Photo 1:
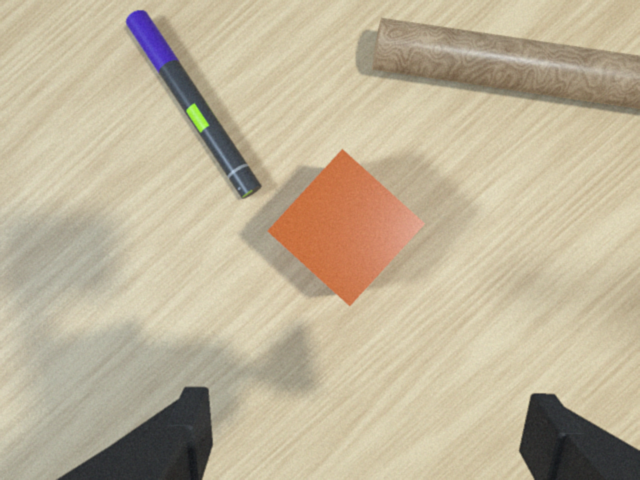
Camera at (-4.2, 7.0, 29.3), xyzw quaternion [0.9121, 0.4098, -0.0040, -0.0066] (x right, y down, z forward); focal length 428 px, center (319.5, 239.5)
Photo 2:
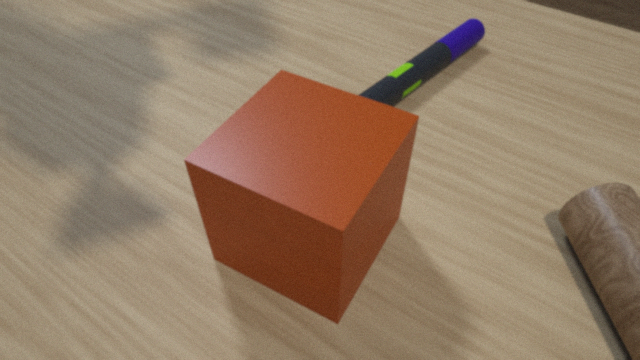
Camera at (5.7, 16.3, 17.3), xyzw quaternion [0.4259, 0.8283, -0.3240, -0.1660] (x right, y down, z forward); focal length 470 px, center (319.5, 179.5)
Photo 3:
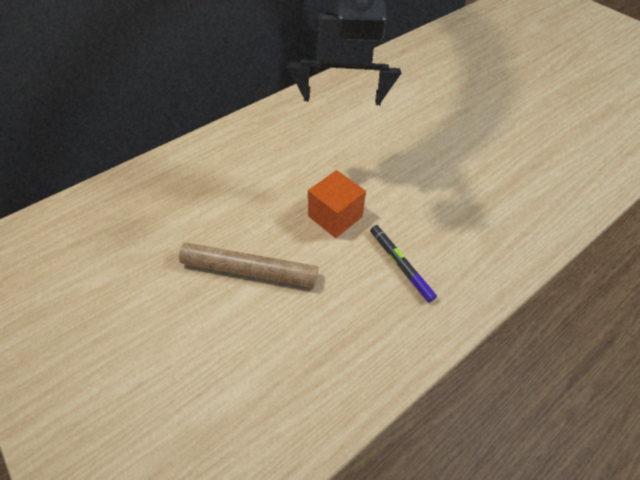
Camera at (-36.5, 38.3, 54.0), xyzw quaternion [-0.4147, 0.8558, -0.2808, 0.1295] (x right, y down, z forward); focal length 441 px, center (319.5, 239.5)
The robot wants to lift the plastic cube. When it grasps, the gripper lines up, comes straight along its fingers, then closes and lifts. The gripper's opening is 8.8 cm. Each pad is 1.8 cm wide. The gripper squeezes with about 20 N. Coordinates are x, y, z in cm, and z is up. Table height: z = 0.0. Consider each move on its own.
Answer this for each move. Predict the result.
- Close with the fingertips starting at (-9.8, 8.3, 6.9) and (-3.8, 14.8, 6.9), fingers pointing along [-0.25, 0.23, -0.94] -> The fingers miss it, and close on air.
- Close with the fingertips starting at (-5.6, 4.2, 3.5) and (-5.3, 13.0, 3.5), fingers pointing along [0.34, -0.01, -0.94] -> It's held firmly, and lifts cleanly.
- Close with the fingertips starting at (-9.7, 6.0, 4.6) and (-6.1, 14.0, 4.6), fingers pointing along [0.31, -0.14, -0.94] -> It slips out as the fingers close.
